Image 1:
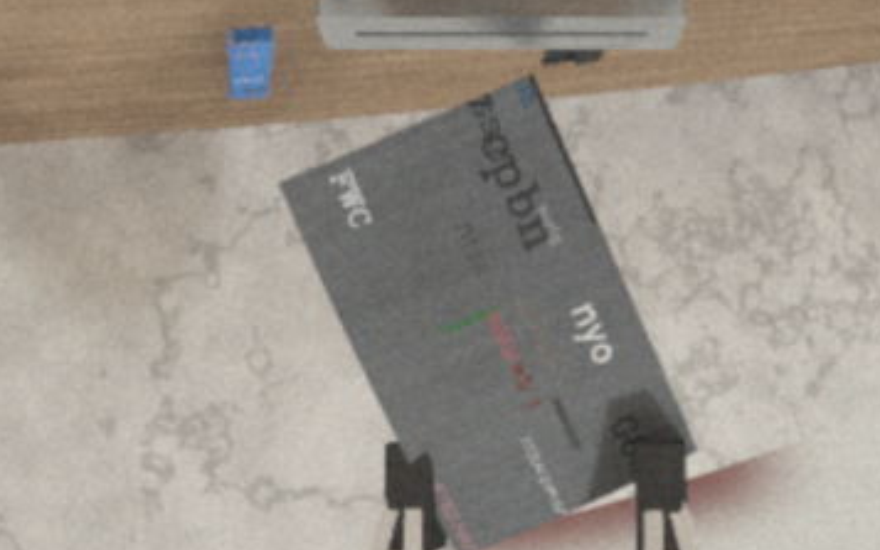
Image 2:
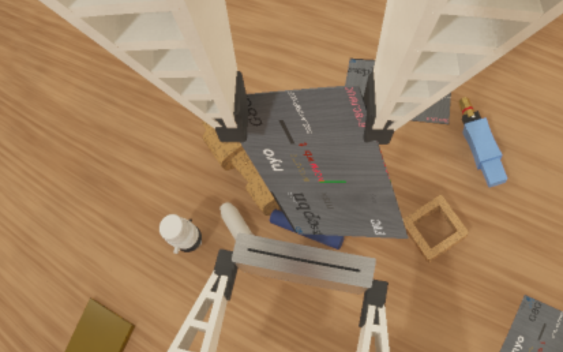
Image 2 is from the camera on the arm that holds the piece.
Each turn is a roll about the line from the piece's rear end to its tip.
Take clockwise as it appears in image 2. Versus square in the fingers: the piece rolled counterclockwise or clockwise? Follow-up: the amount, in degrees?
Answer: 16 deg clockwise
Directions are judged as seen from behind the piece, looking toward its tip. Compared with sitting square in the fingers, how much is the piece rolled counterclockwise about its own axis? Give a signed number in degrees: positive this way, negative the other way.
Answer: -16
